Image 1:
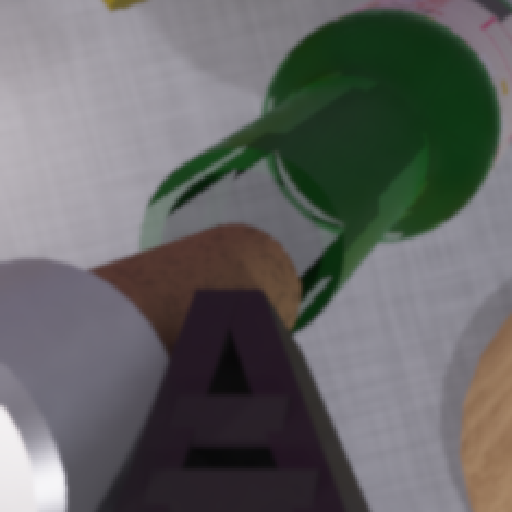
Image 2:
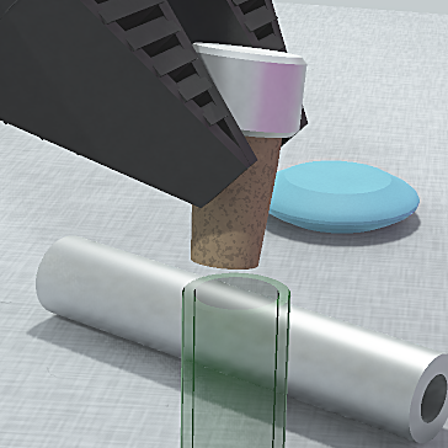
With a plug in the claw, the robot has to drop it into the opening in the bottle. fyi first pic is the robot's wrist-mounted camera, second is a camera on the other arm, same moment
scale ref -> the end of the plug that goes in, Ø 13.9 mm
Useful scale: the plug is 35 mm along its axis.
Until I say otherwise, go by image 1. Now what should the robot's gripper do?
Swing the plug's tail end 11° to the right, pivoting on its leading end. Shift the plug 2 mm to the left and 2 mm toward the top of the picture. Then slide it straight in.
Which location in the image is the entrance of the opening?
(242, 248)
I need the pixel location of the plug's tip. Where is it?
(239, 288)
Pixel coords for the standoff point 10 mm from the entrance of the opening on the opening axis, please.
(197, 286)
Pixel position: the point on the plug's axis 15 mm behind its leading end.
(126, 355)
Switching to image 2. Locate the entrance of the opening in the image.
(236, 292)
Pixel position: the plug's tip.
(224, 262)
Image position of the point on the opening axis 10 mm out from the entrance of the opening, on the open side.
(238, 237)
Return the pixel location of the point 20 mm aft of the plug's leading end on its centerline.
(237, 142)
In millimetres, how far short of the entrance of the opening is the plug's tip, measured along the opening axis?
6 mm
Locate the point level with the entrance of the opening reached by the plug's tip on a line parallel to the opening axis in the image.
(223, 295)
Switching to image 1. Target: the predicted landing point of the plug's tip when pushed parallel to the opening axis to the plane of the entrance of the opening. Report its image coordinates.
(263, 264)
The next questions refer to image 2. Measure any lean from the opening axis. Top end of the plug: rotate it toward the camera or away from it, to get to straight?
Toward
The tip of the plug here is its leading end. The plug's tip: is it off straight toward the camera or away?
Toward, by 10°.
